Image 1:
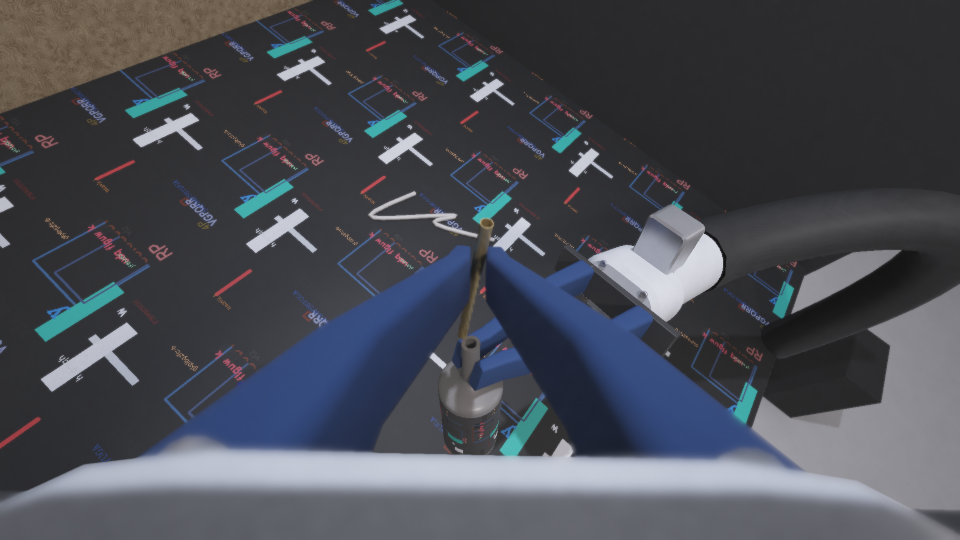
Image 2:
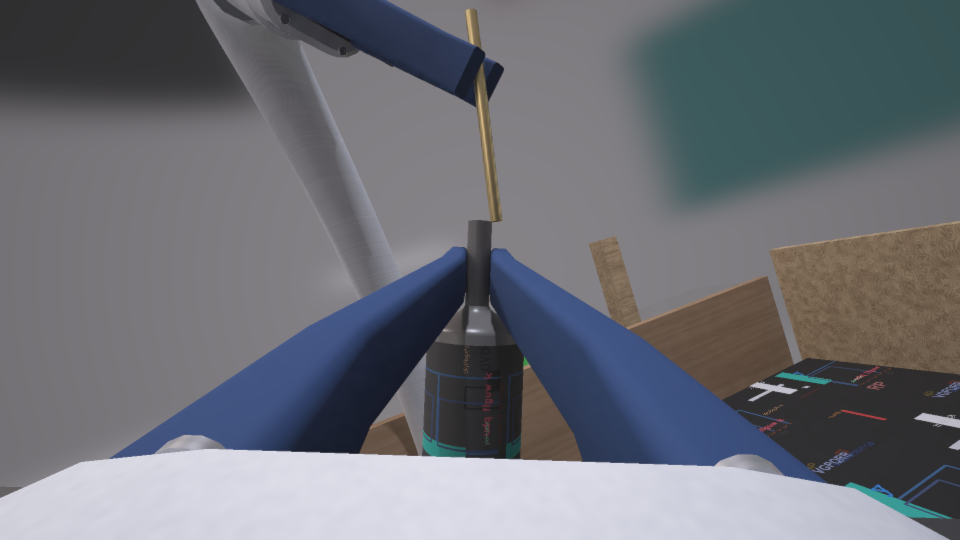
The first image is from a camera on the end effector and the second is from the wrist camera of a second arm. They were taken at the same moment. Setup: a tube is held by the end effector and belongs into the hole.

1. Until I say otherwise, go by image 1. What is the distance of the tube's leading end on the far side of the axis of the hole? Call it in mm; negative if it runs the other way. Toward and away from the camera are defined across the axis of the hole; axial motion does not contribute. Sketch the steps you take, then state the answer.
Image 1: tip at (462, 334), hole at (470, 343)
Image 2: tip at (496, 221), hole at (480, 221)
Let g be the gap along the axis, d the offset away from image 1's camera, and s the offset to the right in image 1
s ≈ -4.0 mm
In image 1 it looks 4.1 mm out along the axis: 0.54 g + 0.84 d + 0.02 s = 4.1
In image 2 it looks 0.4 mm out along the axis: 0.99 g + 0.08 d + 0.12 s = 0.4
Solving: g = 0.5 mm, d = 4.6 mm
Answer: 4.6
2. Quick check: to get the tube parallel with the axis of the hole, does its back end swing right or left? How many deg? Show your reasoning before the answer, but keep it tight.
Tip at (462, 334)
50 mm back along its center line: (475, 273)
If it were straight, that would be at (460, 262)
The difference has a component of 14.7 px right
At about 2.6 px/mm, that's 14.7 / 2.6 = 5.7 mm
Its back end leans asin(5.7 / 50) = 7° that way, so its tip points left
Answer: 7° left
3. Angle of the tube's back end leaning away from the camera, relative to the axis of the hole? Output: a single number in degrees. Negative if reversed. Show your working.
Tip at (462, 334)
50 mm back along its center line: (475, 273)
If it were straight, that would be at (460, 262)
The difference has a component of 10.8 px closer to the camera
At about 1.89 px/mm, that's 10.8 / 1.89 = 5.7 mm
Its back end leans asin(5.7 / 50) = 7° that way, so its tip points farther from the camera
Answer: -7
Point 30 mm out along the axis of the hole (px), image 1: (471, 304)
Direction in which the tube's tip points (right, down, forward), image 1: [-0.14, 0.59, 0.79]
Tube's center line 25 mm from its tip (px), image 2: (488, 154)
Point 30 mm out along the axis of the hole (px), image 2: (483, 141)
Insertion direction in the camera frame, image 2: [-0.04, 1.00, -0.02]
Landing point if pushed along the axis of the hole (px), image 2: (496, 222)
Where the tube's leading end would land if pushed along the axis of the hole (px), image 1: (462, 335)
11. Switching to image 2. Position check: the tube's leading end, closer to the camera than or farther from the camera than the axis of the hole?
Farther
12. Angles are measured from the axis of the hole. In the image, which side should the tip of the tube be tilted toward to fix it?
Left
